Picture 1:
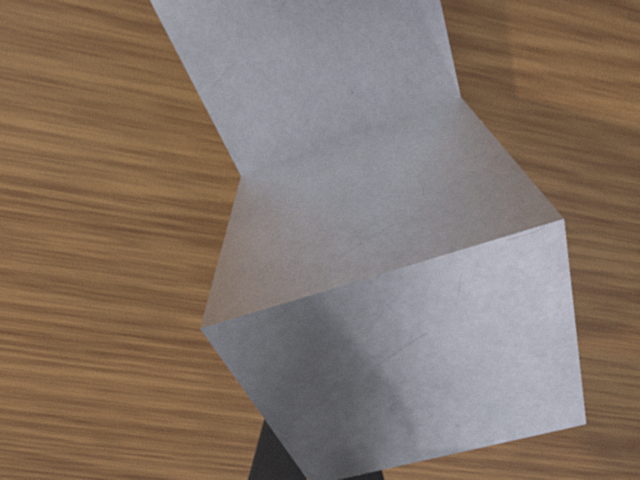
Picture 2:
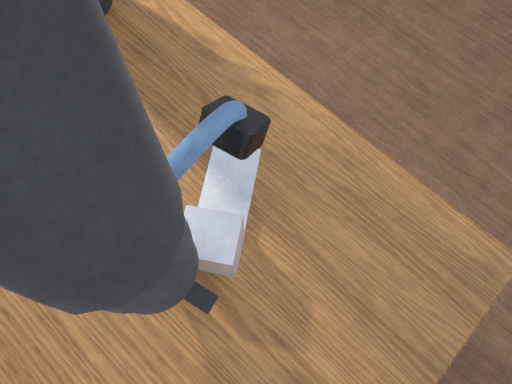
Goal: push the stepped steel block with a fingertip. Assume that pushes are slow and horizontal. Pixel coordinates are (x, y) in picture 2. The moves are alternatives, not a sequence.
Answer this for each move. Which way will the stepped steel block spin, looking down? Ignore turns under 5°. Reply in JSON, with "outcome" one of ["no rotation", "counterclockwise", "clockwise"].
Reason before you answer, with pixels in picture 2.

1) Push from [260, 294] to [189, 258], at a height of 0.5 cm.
Center of mass: [217, 224]
Looking along the push, its line passes 3.6 cm left of the center of mass.
Pushing on the left turns it clockwise.
Answer: {"outcome": "clockwise"}

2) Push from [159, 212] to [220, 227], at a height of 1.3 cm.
Center of mass: [217, 224]
The line of the push goes through the center of mass.
That leaves almost no lever to turn it.
Answer: {"outcome": "no rotation"}
